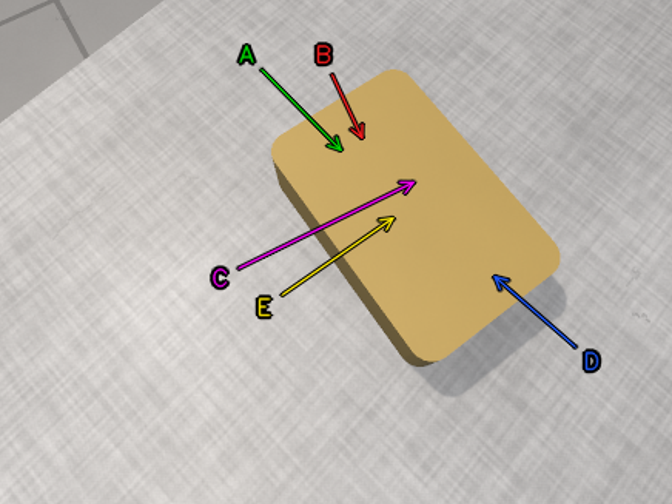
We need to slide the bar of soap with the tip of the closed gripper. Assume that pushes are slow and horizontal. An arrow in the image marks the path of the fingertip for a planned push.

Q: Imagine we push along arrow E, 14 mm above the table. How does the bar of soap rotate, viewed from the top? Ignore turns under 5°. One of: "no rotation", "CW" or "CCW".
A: no rotation
